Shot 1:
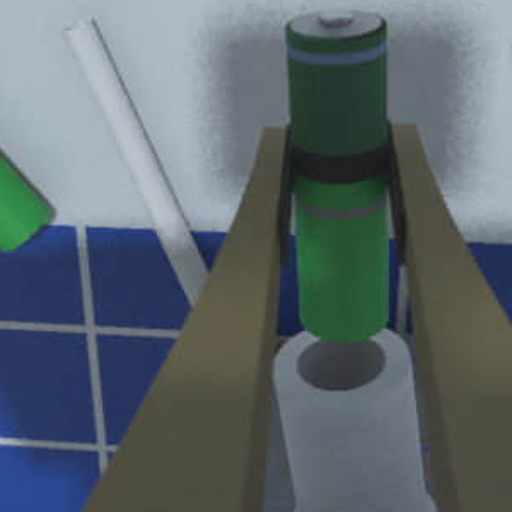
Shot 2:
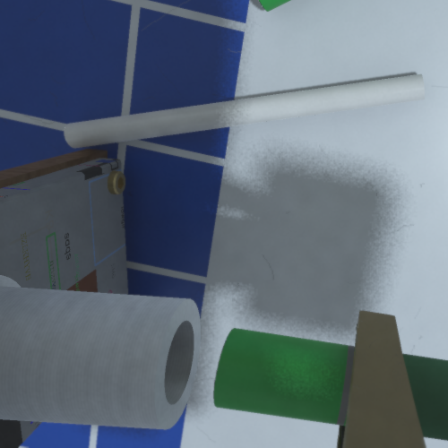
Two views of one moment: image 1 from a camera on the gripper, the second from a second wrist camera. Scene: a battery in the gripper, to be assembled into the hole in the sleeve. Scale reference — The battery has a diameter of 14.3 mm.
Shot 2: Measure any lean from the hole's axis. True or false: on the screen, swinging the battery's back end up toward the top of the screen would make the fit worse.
False

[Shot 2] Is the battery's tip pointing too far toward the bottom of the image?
No

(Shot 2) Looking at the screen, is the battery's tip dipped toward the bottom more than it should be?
No

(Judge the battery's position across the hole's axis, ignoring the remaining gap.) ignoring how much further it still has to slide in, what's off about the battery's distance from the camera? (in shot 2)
it's too far

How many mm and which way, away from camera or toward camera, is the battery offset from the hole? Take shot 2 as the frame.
1.9 mm away from the camera.

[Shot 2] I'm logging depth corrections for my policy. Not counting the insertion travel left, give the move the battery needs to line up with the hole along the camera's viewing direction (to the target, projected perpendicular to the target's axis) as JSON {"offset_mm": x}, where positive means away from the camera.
{"offset_mm": -1.9}

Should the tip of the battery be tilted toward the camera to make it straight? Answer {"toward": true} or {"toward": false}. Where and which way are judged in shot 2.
{"toward": false}
